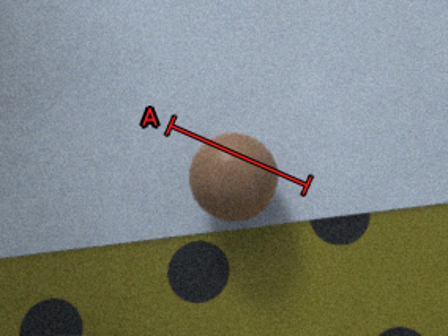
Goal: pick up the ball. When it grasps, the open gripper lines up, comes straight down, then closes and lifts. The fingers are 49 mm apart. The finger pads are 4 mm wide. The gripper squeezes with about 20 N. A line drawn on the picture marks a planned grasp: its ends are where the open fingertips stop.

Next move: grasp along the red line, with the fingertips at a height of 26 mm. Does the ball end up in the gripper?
No.
